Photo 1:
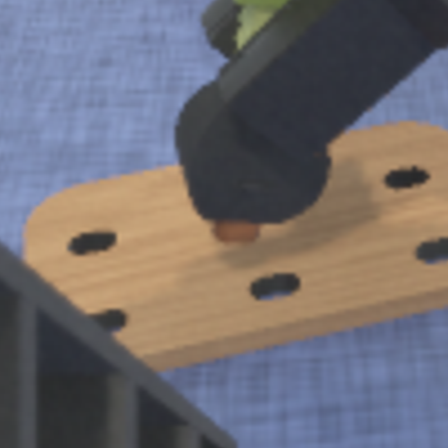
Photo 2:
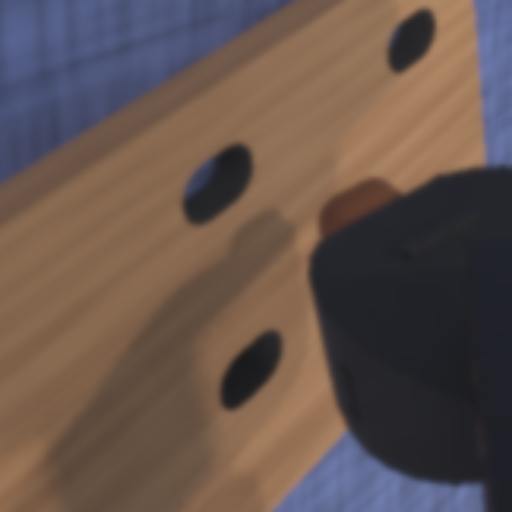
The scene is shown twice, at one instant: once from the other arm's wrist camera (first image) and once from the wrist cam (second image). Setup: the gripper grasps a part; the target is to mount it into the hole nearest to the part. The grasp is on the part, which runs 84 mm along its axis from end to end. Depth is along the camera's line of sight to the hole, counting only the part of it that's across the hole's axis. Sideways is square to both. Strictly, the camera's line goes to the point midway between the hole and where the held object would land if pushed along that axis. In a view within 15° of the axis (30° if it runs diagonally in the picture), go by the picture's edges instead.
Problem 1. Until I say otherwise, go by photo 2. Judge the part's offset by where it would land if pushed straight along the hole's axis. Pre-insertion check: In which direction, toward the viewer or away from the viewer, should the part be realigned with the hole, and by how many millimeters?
Toward the viewer, 5 mm
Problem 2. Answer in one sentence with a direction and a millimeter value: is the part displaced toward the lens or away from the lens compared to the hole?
It is displaced 5 mm away from the lens.
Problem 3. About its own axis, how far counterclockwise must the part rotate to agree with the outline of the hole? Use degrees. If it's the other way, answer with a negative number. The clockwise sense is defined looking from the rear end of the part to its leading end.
-3
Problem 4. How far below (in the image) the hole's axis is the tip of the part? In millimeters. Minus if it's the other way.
-4
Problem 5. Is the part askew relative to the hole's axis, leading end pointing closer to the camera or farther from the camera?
Farther
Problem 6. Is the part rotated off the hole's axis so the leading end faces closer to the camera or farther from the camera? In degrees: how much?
Farther, 14 degrees
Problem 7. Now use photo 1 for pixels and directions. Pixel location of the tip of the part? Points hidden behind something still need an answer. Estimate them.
(235, 234)
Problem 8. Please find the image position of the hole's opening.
(274, 286)
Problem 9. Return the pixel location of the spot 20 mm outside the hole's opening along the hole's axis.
(261, 215)
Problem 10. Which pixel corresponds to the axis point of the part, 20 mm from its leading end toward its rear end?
(251, 156)
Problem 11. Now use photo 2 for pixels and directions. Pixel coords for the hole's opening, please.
(219, 183)
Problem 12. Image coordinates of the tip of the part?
(353, 209)
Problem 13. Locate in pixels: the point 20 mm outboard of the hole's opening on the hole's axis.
(349, 244)
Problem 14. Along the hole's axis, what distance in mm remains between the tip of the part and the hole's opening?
15 mm
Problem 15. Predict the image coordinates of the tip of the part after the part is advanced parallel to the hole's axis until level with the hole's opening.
(256, 166)
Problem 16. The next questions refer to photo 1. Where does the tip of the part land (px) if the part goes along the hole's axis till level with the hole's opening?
(246, 287)
